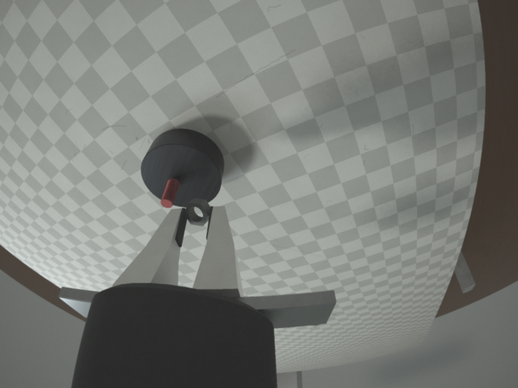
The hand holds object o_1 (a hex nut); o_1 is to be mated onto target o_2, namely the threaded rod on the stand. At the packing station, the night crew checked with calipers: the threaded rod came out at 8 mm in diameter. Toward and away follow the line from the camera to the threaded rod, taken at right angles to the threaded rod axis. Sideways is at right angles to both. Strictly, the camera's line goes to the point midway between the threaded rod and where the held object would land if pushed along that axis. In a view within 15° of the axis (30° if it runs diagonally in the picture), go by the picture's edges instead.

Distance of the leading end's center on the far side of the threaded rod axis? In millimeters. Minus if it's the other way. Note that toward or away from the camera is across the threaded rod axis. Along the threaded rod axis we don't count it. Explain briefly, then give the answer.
Leading end at (201, 209), threaded rod at (166, 203)
Gap along the axis ≈ 7.3 mm
Pushed straight on, it lands at (203, 200)
Its miss has a component of 13.7 px closer to the camera
Scale that way ≈ 1.14 px/mm
Offset = 13.7 / 1.14 = 12.0 mm
Answer: -12.0

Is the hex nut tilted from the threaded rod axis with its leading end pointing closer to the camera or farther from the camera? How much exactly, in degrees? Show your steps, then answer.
Leading end at (201, 209)
10 mm back along its center line: (192, 216)
If it were straight, that would be at (198, 223)
The difference has a component of 3.4 px closer to the camera
At about 1.19 px/mm, that's 3.4 / 1.19 = 2.9 mm
Its back end leans asin(2.9 / 10) = 17° that way, so its leading end points farther from the camera
Answer: farther, 17 degrees

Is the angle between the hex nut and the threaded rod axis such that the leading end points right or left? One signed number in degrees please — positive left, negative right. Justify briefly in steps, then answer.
Leading end at (201, 209)
10 mm back along its center line: (192, 216)
If it were straight, that would be at (198, 223)
The difference has a component of 7.1 px left
At about 1.9 px/mm, that's 7.1 / 1.9 = 3.7 mm
Its back end leans asin(3.7 / 10) = 22° that way, so its leading end points right
Answer: -22
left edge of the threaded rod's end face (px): (160, 202)
